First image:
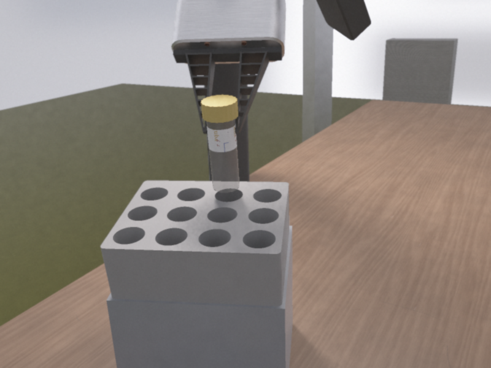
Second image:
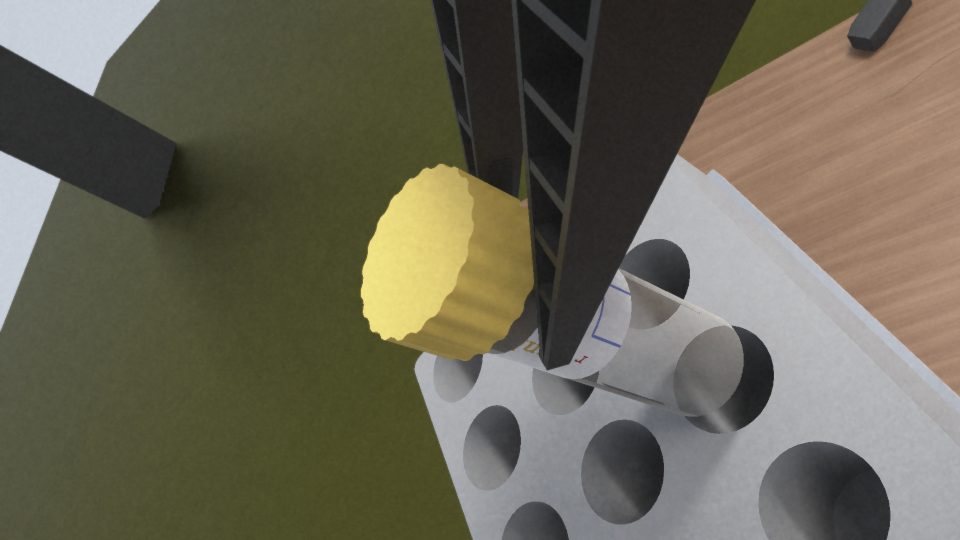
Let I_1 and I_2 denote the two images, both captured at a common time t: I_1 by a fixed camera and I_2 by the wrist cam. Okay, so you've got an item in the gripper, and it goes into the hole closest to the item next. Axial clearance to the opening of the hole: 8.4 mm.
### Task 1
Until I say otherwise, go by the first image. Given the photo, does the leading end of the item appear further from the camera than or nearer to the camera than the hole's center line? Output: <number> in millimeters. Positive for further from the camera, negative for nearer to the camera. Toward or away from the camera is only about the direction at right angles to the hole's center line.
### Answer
+0.2
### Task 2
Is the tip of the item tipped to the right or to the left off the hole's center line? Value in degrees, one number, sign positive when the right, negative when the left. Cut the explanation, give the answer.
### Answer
0
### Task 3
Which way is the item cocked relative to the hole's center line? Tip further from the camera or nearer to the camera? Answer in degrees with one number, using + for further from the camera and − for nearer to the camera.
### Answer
+1
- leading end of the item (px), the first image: (226, 187)
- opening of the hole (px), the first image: (228, 195)
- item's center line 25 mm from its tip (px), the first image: (224, 162)
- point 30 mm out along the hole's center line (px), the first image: (226, 166)
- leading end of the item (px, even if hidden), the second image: (697, 364)
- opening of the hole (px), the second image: (720, 378)
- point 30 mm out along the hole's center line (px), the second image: (646, 346)
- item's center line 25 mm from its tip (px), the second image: (631, 338)
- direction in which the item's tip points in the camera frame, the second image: [0.75, 0.30, 0.59]
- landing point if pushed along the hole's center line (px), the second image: (716, 373)
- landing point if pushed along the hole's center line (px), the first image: (226, 195)
